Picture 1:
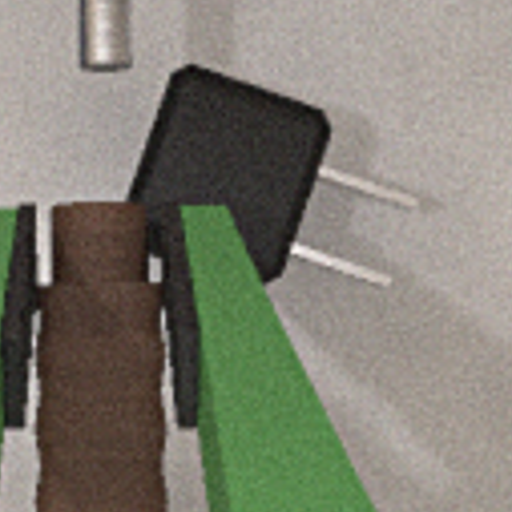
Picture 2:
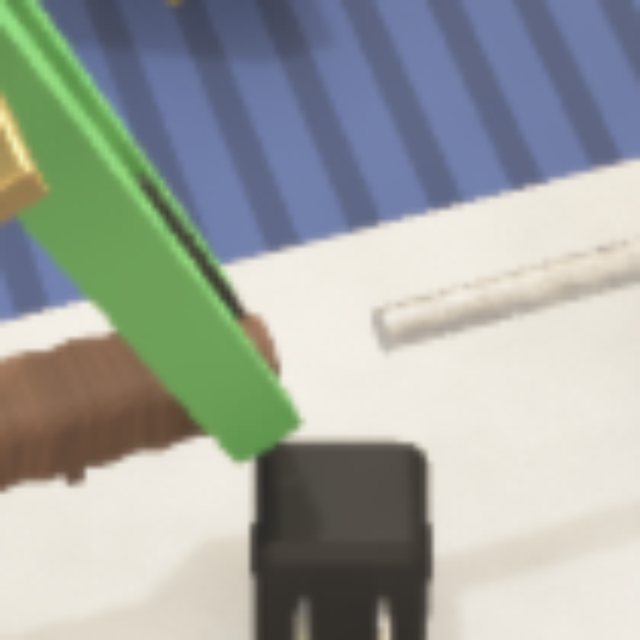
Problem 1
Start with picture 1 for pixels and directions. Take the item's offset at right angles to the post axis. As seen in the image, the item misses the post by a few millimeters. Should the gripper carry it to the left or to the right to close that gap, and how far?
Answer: To the right, 1.3 mm
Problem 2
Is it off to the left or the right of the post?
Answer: left
